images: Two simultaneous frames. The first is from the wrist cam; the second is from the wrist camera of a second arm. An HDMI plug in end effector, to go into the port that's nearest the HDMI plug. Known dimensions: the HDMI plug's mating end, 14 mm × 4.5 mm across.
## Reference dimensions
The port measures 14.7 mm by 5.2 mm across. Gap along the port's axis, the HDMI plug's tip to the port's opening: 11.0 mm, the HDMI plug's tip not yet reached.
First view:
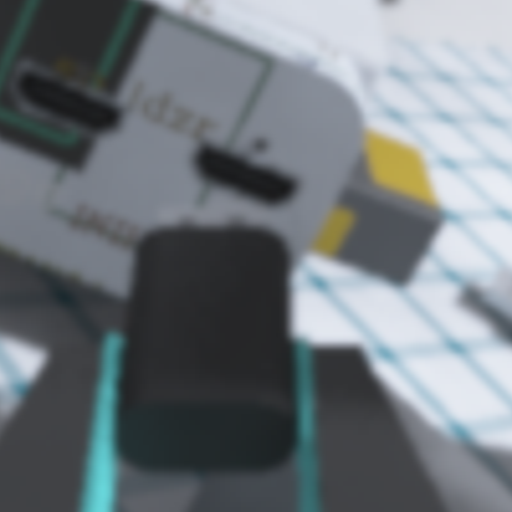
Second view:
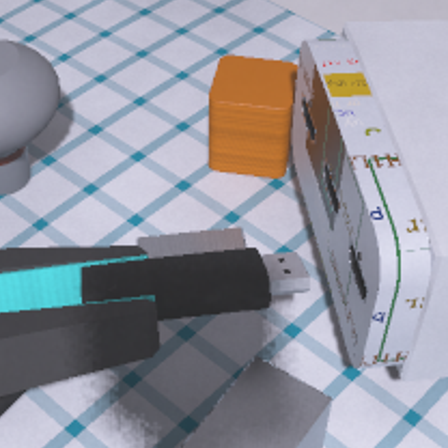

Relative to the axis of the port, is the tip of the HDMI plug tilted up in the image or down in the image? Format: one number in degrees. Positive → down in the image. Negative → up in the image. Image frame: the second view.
0.0
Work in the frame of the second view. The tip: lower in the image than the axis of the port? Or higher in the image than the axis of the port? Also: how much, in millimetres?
1.0 mm higher
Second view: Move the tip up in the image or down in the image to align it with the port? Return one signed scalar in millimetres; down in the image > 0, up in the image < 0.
1.0
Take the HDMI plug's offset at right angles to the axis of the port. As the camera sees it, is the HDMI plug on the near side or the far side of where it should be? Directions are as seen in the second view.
the far side
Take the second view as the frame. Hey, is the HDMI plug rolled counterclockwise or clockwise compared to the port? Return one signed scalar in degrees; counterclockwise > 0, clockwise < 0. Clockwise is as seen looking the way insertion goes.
24.8
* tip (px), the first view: (213, 220)
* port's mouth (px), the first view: (244, 177)
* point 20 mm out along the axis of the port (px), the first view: (244, 248)
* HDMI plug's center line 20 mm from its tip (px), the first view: (210, 299)
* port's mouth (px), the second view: (357, 272)
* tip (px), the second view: (303, 273)
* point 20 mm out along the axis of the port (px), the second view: (266, 281)
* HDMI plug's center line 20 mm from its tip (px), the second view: (212, 282)
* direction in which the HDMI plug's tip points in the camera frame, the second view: [0.99, -0.12, 0.12]
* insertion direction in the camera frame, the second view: [0.99, -0.12, 0.12]
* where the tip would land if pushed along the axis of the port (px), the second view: (352, 268)
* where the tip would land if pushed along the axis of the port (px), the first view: (215, 182)
